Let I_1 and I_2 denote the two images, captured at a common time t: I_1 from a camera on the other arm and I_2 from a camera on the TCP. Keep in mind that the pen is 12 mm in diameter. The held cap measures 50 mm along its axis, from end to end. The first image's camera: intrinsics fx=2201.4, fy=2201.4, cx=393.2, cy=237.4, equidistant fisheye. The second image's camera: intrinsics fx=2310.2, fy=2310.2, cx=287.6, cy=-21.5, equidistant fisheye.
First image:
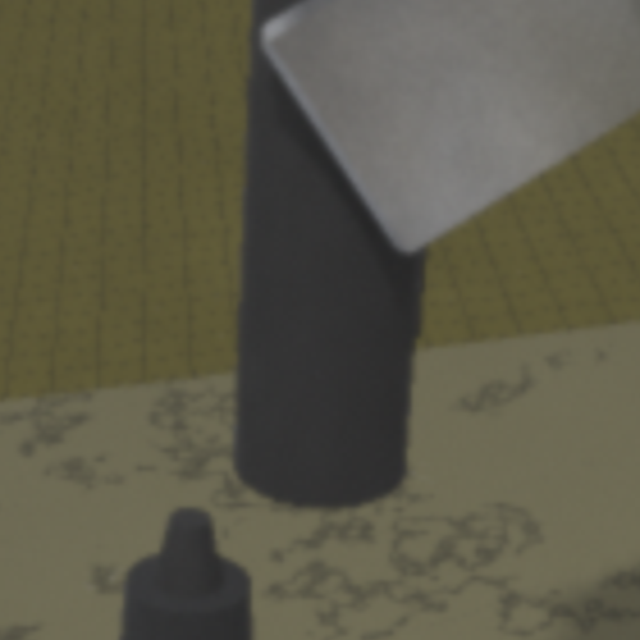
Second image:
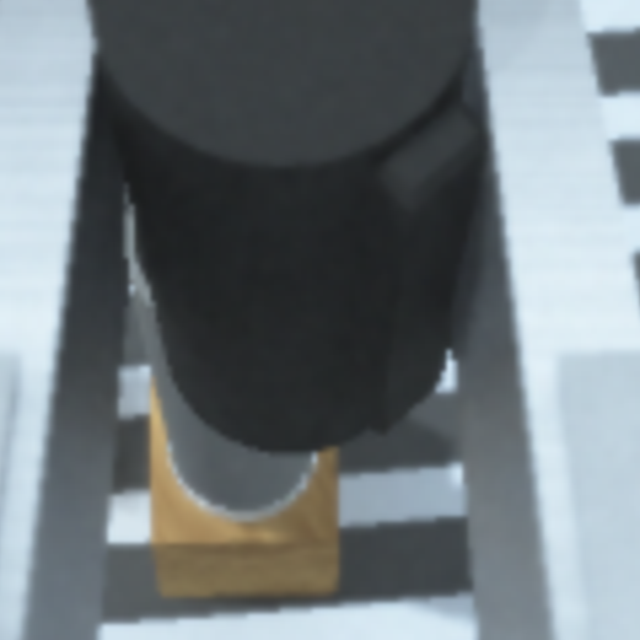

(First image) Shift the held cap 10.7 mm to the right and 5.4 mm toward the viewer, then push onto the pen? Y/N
No. That move goes the wrong way. Shift the held cap 10.7 mm to the left and 5.4 mm toward the viewer. Then slide it straight on.
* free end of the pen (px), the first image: [190, 517]
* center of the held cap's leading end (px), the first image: [319, 470]
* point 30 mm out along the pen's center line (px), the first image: [203, 179]
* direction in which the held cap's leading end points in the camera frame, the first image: [-0.06, 0.93, 0.36]
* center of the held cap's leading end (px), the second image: [290, 331]
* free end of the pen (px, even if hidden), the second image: [217, 161]
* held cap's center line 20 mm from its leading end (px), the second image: [288, 225]
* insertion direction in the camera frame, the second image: [0.00, 0.40, 0.92]
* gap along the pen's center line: 2.3 mm
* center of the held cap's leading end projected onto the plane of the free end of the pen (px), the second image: [290, 341]
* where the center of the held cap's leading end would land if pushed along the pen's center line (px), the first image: [317, 493]
